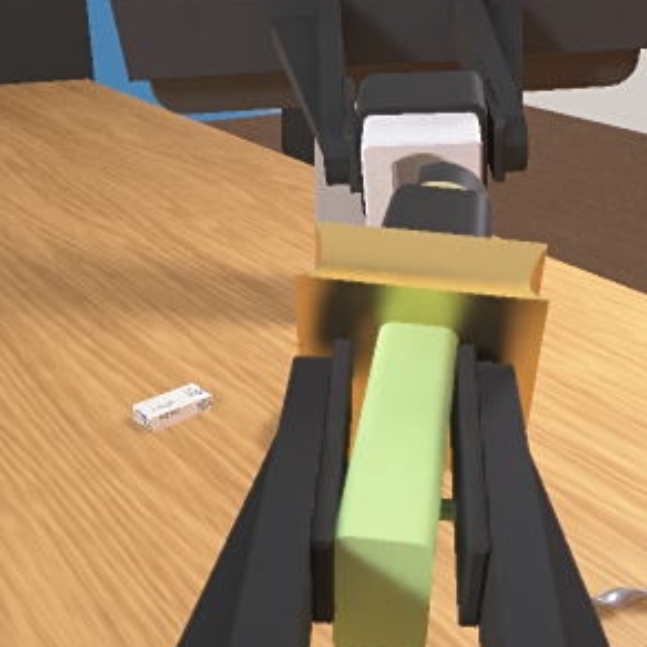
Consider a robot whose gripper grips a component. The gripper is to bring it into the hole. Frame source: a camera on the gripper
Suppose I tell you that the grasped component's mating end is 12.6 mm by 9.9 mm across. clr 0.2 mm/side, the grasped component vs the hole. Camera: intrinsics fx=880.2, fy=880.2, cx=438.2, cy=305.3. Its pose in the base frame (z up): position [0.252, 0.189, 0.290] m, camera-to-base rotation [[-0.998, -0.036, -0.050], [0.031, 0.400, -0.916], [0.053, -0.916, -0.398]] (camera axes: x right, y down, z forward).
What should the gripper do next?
Tilt the component's tail end 6° to the right, pivoting on its tip. Twist it 5° anticlockwise, as seen from its tail end. Move the component 3.0 mm to the left and 5.0 mm further from the camera. Then guide it straight in.

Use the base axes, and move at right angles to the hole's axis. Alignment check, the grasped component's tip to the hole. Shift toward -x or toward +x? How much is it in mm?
2.6 mm +x

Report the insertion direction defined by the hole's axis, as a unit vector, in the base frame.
[0.00, -0.98, 0.21]

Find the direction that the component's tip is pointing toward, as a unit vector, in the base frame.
[-0.10, -0.97, 0.23]

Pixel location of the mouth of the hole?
(423, 196)

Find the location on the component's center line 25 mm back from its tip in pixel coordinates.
(427, 309)

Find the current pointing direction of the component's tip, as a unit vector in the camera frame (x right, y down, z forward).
[0.08, -0.60, 0.80]

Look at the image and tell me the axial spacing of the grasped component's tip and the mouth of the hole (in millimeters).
10.7

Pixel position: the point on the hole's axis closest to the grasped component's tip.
(423, 233)

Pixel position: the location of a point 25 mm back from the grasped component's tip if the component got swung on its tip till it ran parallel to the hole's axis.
(449, 306)

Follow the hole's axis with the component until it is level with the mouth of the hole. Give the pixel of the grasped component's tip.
(442, 165)
